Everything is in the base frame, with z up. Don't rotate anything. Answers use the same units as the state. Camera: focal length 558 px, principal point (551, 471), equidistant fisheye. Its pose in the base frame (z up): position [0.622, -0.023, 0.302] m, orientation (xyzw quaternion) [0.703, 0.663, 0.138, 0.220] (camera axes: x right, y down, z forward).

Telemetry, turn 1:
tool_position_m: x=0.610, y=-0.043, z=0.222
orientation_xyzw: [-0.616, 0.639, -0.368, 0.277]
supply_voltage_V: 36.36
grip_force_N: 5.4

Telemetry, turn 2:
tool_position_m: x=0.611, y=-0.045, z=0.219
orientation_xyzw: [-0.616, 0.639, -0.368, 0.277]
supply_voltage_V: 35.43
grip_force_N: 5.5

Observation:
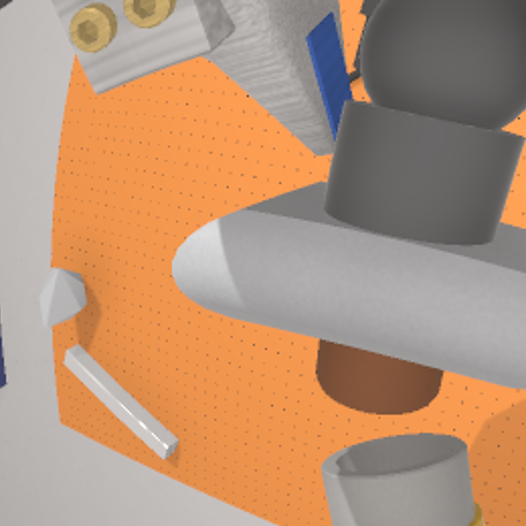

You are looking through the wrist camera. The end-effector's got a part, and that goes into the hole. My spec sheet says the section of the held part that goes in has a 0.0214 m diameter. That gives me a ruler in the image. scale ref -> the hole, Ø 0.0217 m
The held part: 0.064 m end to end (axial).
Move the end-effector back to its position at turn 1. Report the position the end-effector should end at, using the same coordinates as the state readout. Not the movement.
x=0.610, y=-0.043, z=0.222
